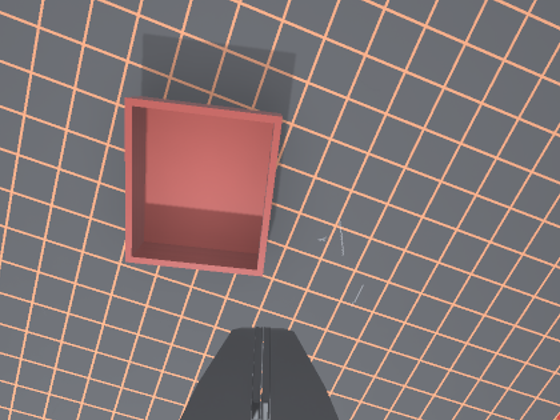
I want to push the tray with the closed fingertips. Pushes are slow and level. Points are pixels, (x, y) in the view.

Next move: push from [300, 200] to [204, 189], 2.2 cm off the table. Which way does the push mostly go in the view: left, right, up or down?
left

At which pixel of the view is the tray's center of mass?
[204, 186]

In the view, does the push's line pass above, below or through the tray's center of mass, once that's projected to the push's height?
Through it

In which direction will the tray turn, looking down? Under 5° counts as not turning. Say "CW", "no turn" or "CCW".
no turn
